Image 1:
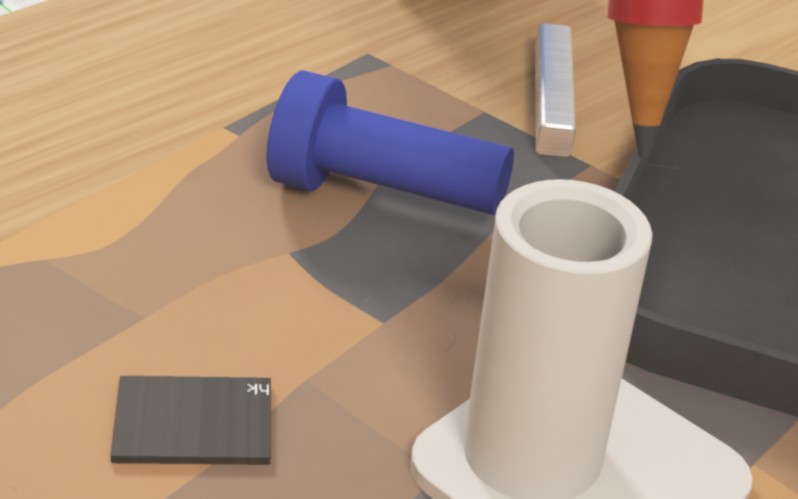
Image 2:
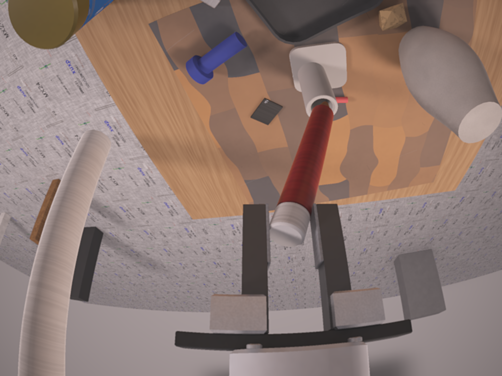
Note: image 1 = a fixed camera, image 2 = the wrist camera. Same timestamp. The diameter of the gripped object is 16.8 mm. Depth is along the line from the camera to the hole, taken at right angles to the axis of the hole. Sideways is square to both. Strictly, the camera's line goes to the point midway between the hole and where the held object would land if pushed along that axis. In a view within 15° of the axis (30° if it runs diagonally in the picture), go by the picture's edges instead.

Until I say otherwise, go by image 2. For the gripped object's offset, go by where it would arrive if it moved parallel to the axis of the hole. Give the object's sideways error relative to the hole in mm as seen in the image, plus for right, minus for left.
+5.2 mm

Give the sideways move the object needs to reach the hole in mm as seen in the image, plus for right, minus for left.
-5.2 mm

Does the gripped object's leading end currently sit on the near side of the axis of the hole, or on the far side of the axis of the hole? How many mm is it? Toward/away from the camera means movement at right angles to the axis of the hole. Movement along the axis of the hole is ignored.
near side, 14.4 mm

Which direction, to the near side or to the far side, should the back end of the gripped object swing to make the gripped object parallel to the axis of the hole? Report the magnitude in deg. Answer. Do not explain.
far side, 17°

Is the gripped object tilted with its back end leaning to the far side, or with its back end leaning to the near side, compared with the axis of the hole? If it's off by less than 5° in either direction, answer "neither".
near side

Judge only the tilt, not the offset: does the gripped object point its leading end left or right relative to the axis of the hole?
right

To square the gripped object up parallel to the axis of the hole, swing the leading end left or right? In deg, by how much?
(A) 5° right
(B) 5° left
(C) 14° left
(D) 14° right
C

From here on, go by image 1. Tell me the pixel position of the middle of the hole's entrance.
[574, 223]

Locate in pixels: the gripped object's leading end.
[643, 157]

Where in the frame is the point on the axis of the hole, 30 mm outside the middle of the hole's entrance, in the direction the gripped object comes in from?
[599, 81]

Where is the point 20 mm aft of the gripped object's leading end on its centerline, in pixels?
[652, 48]

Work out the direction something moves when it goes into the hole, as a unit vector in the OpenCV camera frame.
[-0.08, 0.80, 0.60]

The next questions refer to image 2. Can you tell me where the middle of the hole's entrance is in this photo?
[322, 108]

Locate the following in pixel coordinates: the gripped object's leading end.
[326, 101]

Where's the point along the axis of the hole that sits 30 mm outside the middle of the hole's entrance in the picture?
[328, 131]

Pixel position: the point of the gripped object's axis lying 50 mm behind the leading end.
[317, 131]

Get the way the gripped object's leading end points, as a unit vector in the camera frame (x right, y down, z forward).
[0.33, -0.66, 0.68]

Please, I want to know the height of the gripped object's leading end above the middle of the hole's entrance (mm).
9.4 mm

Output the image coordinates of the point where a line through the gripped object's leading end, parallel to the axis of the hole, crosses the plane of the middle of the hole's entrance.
[324, 94]

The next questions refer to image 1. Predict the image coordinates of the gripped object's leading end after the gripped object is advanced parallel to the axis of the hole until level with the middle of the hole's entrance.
[634, 198]
